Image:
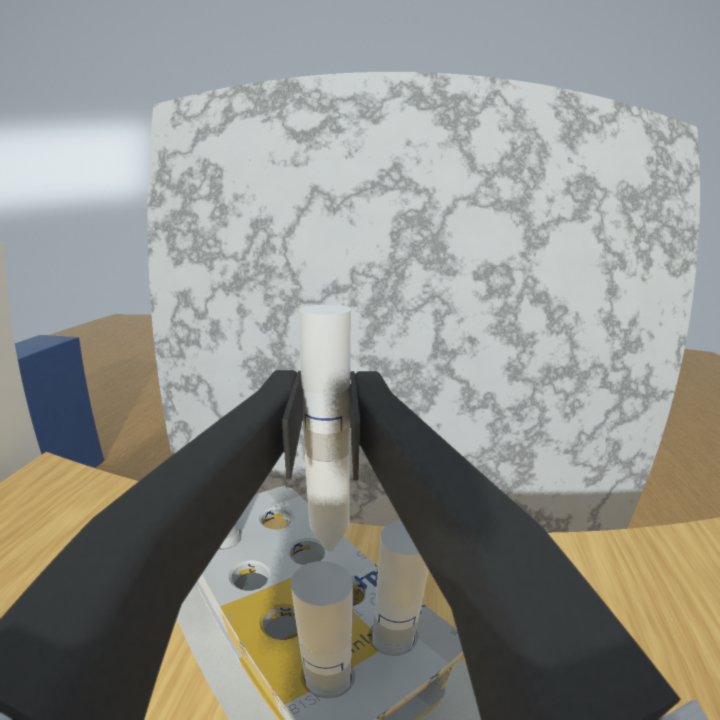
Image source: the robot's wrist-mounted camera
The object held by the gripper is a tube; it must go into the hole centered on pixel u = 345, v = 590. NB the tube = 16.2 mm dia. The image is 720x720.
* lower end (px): (330,548)
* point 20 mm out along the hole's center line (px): (345,560)
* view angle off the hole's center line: 39°
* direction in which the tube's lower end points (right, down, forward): [-0.02, 0.95, 0.31]
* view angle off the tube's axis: 44°
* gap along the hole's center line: 16.0 mm
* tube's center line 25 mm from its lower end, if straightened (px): (329,503)
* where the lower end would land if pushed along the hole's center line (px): (330,572)
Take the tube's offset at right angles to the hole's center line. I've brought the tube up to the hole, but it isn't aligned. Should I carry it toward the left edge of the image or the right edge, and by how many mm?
The right edge, 6.3 mm
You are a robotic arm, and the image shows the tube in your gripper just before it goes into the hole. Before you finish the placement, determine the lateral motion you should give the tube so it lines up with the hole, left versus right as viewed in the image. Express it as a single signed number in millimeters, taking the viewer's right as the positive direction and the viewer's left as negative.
+6.3 mm
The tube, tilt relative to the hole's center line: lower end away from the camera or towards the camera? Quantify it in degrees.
2° away
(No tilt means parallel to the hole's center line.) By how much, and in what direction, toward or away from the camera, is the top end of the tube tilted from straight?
2° toward the camera
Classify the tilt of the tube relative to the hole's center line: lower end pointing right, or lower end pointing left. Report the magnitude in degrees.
1° right
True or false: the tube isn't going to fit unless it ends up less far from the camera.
True
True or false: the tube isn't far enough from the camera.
False
